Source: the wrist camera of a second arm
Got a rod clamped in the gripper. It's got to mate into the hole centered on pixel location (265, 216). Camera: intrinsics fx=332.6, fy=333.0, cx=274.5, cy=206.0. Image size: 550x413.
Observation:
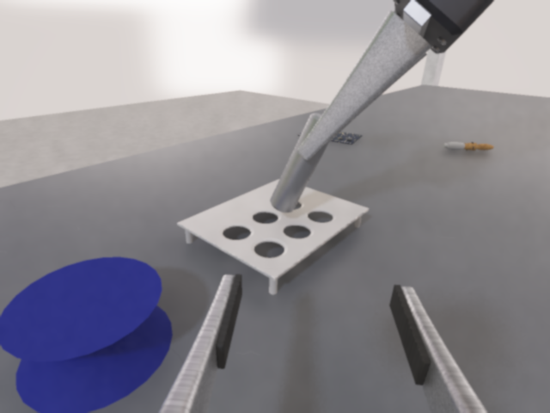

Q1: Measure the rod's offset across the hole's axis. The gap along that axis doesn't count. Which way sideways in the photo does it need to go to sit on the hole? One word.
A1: left
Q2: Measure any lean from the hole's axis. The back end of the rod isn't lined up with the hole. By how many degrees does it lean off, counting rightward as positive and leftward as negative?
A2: +22°
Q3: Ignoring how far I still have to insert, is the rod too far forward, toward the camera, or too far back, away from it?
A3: It's too far forward.
